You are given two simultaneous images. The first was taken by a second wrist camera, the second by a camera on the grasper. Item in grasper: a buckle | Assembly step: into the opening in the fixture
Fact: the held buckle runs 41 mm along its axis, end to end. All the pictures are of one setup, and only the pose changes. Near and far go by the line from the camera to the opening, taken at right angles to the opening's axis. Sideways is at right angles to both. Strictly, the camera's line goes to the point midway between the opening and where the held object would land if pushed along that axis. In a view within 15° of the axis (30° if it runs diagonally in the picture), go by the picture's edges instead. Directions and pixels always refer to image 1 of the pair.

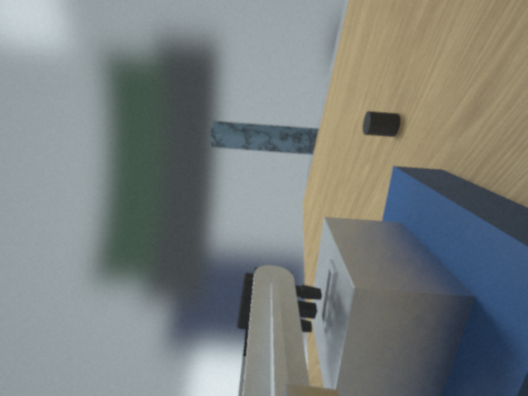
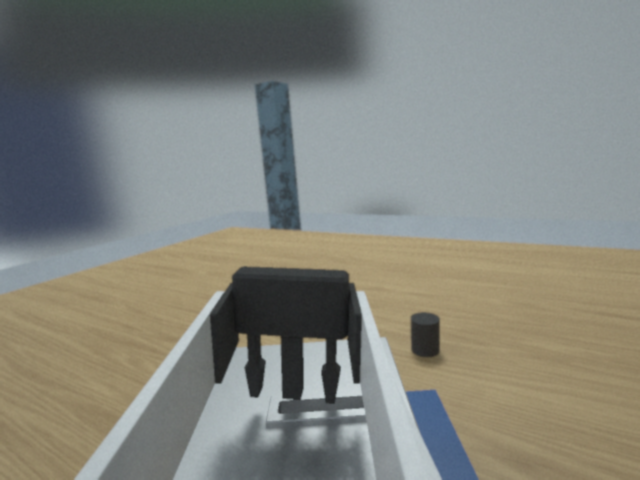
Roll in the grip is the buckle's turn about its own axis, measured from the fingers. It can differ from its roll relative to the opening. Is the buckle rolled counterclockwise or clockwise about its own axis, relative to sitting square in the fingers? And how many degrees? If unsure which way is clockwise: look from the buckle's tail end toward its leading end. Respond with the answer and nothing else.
Clockwise, 7°

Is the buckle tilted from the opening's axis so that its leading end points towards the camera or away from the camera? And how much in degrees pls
Away, 3°

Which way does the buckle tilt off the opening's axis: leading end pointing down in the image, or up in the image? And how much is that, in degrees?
Down, 3°

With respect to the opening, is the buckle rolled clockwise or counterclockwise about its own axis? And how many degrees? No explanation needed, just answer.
Clockwise, 7°

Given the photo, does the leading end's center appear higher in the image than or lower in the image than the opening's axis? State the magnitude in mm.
Lower, 7.9 mm

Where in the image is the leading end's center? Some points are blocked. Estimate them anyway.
(315, 310)

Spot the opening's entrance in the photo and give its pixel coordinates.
(326, 295)

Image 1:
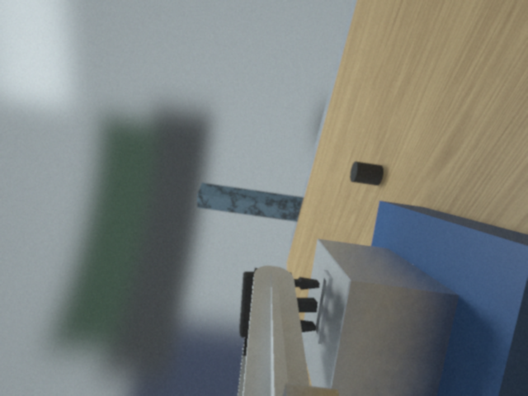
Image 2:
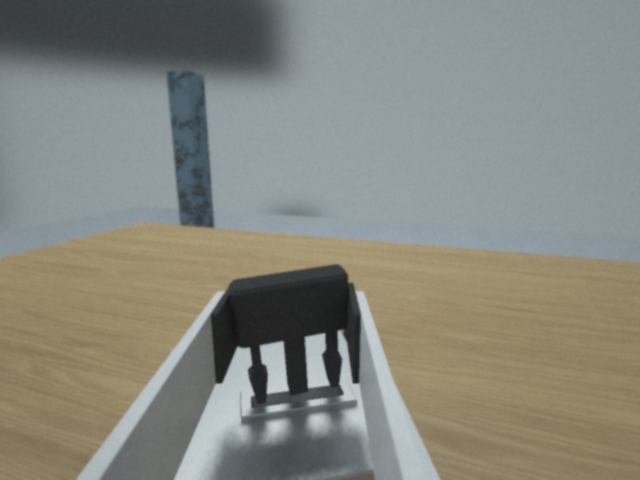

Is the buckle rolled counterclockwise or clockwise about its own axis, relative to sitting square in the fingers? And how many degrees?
Counterclockwise, 15°

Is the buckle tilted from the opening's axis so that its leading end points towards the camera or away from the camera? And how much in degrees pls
Away, 5°

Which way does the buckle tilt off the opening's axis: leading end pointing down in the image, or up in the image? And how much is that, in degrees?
Up, 6°

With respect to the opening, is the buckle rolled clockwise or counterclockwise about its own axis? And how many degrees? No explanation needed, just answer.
Counterclockwise, 2°

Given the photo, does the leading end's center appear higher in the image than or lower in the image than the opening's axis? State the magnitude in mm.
0.0 mm

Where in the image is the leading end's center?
(316, 305)

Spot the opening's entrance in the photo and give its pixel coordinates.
(320, 305)

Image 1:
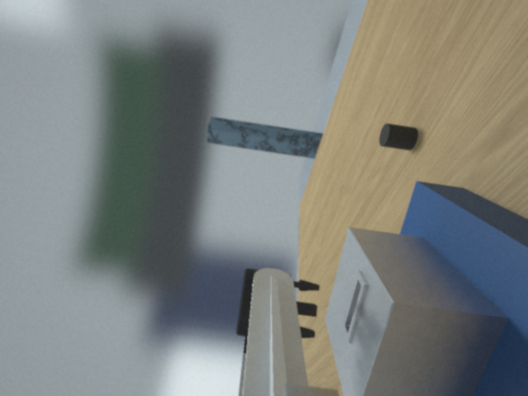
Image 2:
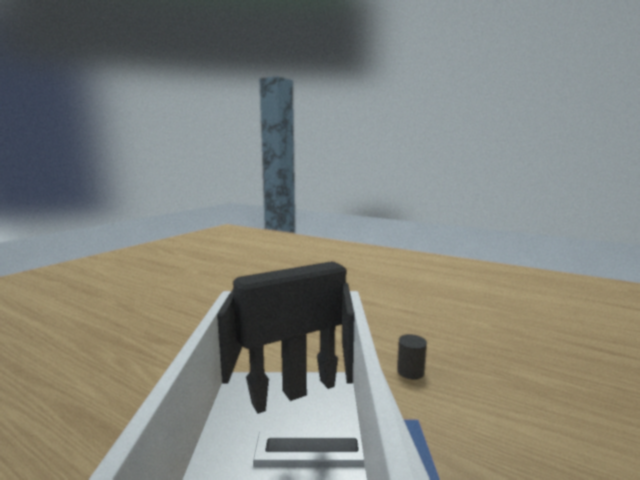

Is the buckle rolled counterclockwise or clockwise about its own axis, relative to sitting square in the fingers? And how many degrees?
Counterclockwise, 29°

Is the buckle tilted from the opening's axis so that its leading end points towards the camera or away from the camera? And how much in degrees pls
0°

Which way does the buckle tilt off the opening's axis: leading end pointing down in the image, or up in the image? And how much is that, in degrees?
0°

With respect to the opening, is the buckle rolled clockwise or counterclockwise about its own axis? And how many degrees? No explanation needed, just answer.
Counterclockwise, 29°

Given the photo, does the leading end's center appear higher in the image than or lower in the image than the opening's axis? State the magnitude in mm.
Lower, 4.2 mm

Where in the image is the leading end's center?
(316, 310)

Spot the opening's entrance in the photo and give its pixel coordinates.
(352, 306)

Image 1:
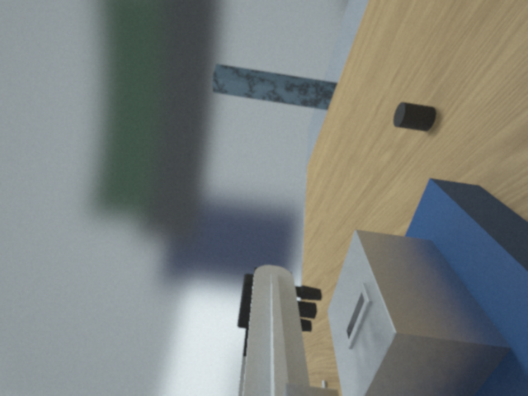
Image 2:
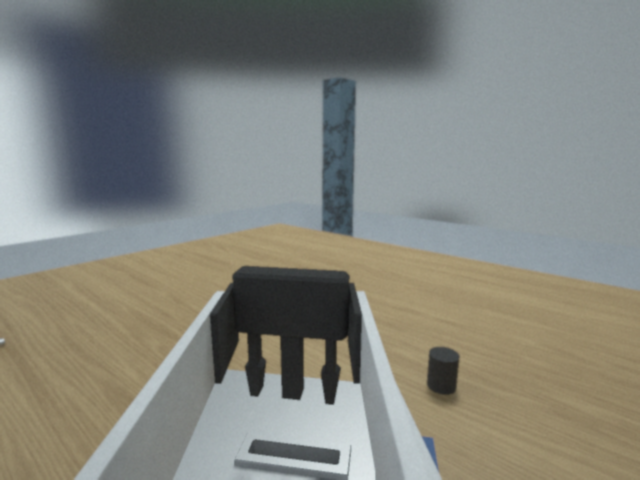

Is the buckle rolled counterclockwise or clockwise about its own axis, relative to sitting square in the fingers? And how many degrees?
Clockwise, 9°

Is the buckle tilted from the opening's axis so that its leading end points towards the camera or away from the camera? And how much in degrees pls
0°

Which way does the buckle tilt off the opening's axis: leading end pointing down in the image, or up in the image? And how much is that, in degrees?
0°

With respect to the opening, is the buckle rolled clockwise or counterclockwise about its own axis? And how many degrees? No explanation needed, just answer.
0°

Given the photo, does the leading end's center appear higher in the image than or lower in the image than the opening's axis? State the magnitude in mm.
Higher, 0.1 mm

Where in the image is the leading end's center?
(315, 311)

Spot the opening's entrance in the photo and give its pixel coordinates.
(355, 316)

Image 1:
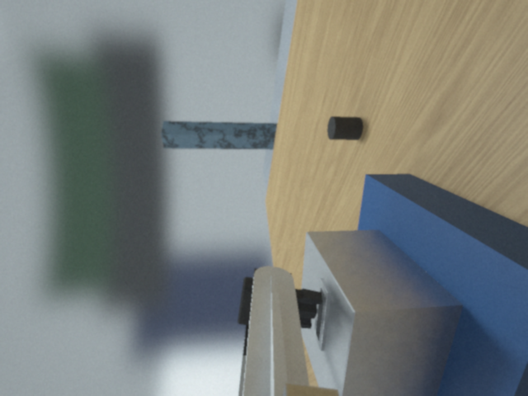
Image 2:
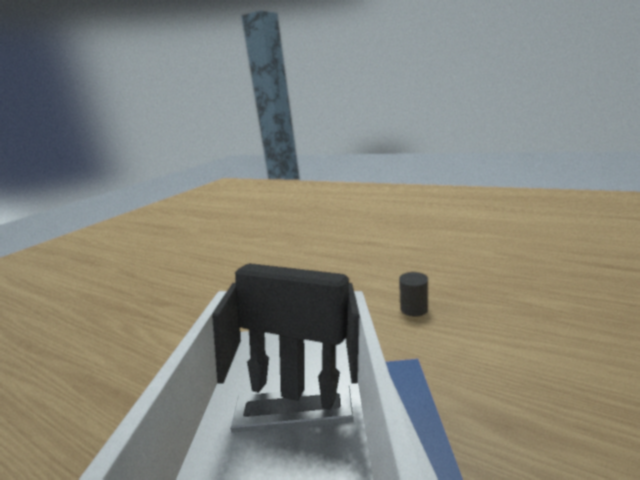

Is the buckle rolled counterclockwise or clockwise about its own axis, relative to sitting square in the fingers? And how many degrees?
Clockwise, 20°

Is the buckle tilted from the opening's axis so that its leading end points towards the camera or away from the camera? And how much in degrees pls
Towards, 2°

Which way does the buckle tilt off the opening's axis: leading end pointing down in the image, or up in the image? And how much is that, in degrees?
Down, 10°

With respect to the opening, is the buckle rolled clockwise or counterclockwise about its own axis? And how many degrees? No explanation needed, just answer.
Clockwise, 20°

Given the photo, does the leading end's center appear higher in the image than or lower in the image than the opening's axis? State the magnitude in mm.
Higher, 1.9 mm

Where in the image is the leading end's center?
(315, 311)

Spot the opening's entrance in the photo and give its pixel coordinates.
(319, 314)

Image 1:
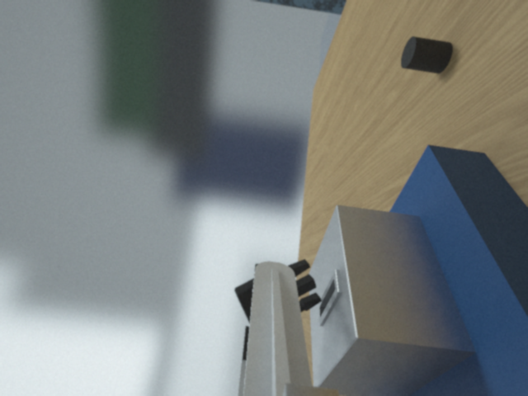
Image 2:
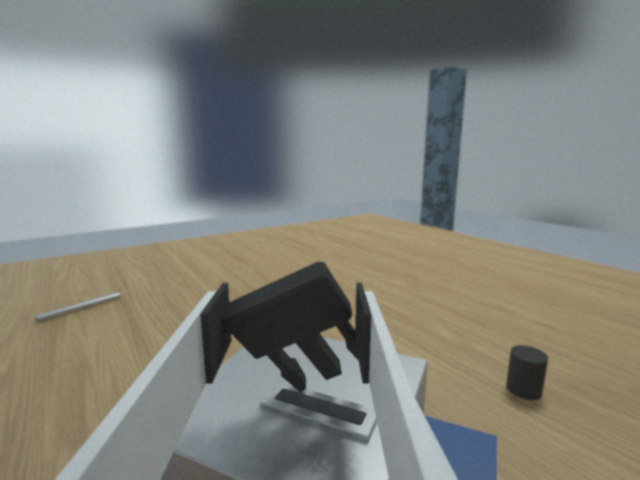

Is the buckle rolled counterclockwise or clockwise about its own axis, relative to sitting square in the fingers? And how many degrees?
Counterclockwise, 5°

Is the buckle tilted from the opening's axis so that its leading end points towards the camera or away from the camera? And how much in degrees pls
Away, 1°

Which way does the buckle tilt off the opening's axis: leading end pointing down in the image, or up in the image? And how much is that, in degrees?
Up, 33°

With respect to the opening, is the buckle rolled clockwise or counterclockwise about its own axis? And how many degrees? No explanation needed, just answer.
Counterclockwise, 24°

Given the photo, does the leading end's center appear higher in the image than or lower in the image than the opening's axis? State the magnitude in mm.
Higher, 8.7 mm

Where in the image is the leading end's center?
(313, 280)

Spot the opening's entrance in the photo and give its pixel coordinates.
(326, 299)
